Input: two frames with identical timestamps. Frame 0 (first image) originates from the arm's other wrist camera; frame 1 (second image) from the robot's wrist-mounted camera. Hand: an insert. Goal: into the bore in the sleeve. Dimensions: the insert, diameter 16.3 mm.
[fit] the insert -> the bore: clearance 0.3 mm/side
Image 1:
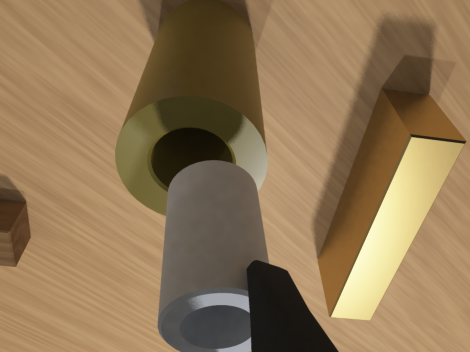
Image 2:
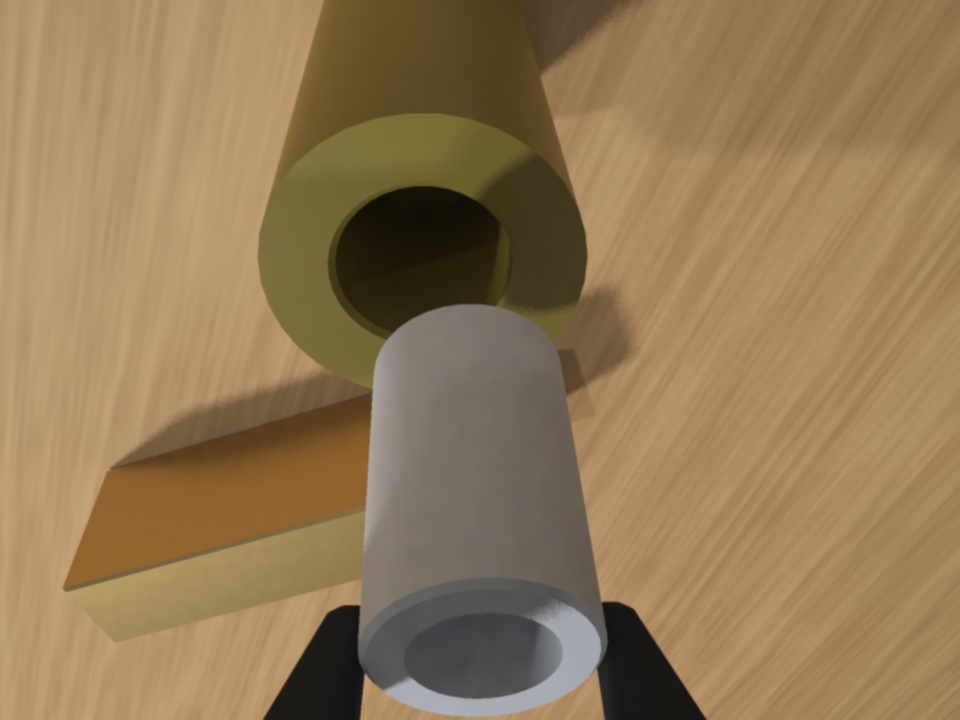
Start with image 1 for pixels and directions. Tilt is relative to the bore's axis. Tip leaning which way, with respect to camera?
Toward the camera.

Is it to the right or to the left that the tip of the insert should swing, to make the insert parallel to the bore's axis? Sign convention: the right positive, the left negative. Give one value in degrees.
4

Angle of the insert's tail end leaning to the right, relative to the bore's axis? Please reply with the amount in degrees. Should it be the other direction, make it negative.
4

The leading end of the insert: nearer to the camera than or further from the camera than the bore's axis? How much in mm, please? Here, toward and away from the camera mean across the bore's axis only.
Nearer, 2.2 mm
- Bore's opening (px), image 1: [191, 164]
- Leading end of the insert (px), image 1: [212, 196]
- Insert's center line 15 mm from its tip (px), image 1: [215, 259]
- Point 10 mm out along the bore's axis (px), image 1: [188, 195]
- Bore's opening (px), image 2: [424, 269]
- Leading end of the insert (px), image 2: [467, 378]
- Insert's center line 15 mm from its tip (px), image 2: [475, 513]
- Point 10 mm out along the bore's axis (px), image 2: [425, 331]
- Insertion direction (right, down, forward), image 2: [-0.05, -0.61, 0.79]
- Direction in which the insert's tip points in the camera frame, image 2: [-0.05, -0.66, 0.75]
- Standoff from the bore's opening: 12.3 mm
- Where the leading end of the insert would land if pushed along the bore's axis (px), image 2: [462, 299]
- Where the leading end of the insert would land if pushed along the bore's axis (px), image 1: [214, 158]

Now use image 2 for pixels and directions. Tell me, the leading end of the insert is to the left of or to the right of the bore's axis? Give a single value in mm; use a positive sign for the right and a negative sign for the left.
3.5

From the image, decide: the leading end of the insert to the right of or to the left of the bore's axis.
Right
